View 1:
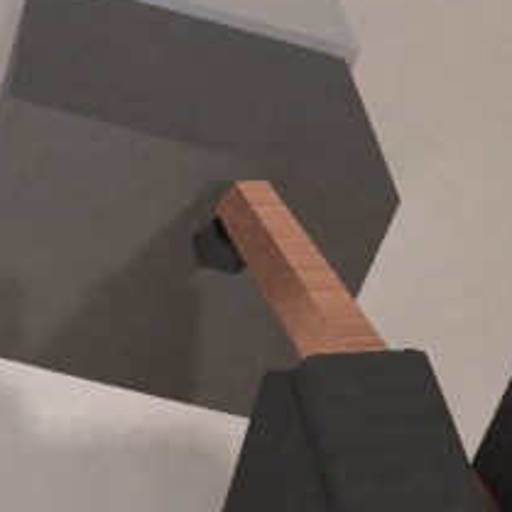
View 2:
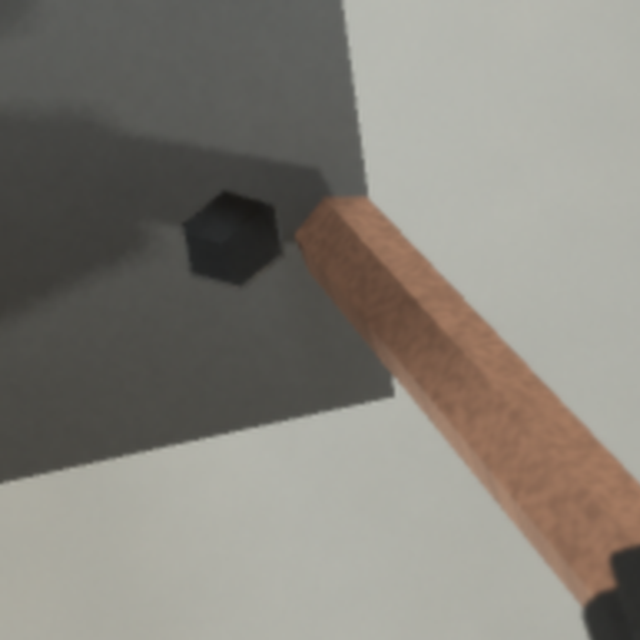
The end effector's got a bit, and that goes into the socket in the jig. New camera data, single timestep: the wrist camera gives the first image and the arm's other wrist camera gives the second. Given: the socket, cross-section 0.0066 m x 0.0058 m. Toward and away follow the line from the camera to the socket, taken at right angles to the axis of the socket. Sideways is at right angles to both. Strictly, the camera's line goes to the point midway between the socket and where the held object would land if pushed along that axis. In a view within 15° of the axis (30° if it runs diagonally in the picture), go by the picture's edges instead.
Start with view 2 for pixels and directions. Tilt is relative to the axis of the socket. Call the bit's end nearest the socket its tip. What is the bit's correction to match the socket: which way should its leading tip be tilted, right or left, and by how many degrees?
Right, 6.6 degrees
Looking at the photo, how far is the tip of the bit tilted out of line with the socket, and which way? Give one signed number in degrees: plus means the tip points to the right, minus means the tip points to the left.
-6.6°
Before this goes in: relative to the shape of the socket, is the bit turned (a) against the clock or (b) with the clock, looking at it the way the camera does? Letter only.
a
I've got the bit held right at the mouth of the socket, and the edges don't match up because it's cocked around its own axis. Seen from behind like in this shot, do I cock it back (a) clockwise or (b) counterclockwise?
a
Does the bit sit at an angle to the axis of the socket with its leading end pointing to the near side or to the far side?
near side
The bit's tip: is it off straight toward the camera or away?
Toward, by 10.0°.
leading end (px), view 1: x=247, y=206
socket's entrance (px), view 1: x=228, y=246
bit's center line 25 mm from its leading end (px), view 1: x=337, y=345
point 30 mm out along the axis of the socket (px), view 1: x=252, y=467
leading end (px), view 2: x=335, y=231
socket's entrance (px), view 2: x=233, y=240
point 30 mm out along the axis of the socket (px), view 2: x=357, y=505
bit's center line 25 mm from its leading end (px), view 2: x=552, y=478
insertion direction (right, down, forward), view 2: [-0.10, -0.38, 0.92]
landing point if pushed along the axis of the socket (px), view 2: x=324, y=213
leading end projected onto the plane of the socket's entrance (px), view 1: x=244, y=190
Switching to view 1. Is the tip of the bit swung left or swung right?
It's swung left.
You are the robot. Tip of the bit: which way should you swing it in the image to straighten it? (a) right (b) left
a
